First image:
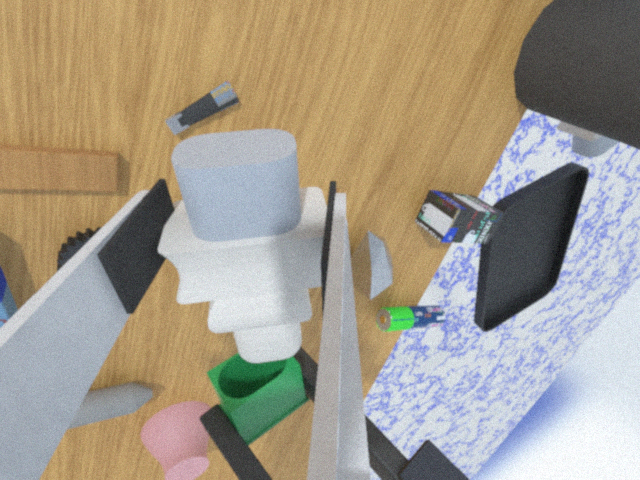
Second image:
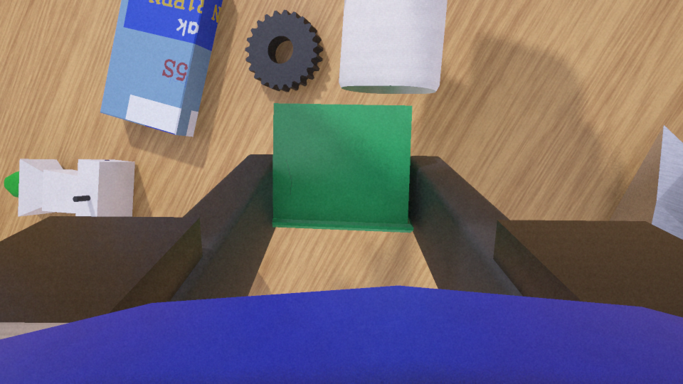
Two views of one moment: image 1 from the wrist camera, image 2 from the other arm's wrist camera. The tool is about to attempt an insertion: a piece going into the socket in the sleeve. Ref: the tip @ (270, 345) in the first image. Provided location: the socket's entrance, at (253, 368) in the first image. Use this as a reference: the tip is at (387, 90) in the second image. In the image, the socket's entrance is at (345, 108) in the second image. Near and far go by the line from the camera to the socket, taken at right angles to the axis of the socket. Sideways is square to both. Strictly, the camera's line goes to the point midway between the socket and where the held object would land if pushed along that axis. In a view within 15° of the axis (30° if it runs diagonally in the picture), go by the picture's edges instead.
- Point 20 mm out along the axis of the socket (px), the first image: (244, 343)
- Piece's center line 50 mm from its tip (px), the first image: (256, 268)
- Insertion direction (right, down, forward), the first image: [0.07, 0.77, 0.64]
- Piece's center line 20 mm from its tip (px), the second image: (392, 19)
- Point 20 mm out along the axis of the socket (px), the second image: (347, 37)
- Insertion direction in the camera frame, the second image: [-0.02, 0.99, 0.10]
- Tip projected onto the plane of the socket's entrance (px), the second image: (386, 109)
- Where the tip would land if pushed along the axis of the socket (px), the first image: (272, 352)
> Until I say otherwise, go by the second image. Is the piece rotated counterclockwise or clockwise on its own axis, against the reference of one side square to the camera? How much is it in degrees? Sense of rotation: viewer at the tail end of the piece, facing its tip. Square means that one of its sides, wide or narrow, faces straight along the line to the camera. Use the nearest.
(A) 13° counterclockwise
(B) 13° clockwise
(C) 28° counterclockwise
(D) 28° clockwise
D
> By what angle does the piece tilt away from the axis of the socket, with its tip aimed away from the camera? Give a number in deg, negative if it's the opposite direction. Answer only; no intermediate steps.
0
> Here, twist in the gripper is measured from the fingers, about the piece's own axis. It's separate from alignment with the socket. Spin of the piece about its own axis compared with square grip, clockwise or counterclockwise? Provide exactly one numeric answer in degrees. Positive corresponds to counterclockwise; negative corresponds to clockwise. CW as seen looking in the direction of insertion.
+13
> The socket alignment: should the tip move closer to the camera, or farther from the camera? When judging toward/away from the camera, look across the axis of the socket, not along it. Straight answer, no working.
Closer
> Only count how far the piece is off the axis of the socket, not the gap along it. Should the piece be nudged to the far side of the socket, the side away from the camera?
No
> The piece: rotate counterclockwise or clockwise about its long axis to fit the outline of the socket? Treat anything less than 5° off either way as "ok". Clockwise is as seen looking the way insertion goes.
Counterclockwise
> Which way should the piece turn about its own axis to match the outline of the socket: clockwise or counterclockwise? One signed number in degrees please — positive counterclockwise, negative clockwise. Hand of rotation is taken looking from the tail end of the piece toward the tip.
+28
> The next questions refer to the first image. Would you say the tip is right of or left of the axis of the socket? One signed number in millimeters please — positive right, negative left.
+10.7
